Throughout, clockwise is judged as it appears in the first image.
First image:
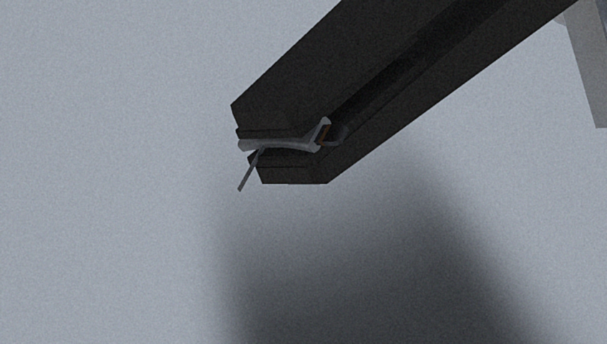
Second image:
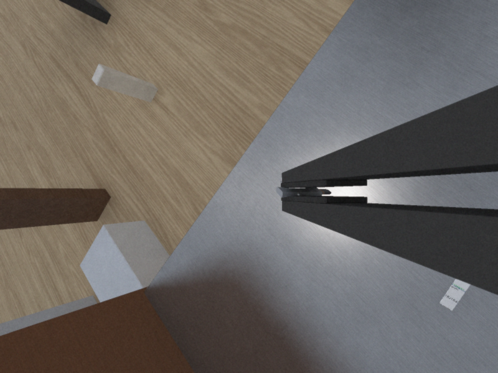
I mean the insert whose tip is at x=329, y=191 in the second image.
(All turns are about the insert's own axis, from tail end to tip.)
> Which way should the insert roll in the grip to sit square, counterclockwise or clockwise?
Clockwise
